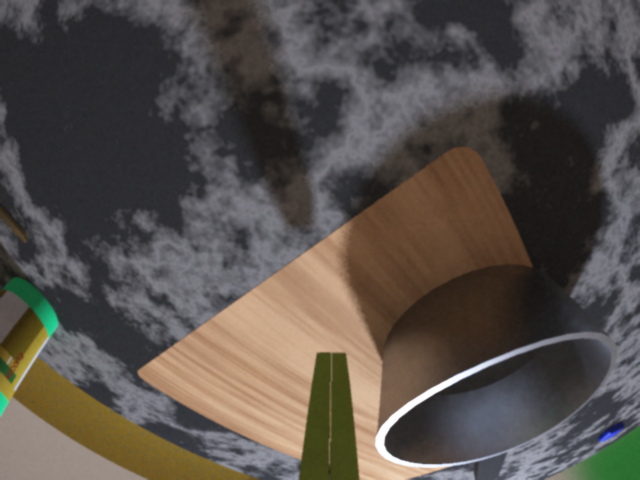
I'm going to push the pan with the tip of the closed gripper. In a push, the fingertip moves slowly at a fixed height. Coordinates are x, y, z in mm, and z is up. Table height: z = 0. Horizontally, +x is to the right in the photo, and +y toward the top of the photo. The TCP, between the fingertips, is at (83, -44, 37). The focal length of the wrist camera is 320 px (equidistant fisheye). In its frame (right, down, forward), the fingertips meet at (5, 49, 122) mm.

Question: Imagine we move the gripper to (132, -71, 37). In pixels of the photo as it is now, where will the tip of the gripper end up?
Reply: (431, 391)

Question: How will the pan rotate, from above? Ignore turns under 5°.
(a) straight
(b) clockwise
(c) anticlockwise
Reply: a

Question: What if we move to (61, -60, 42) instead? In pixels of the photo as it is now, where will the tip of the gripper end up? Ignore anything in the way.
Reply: (279, 391)

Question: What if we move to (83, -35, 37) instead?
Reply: (332, 347)
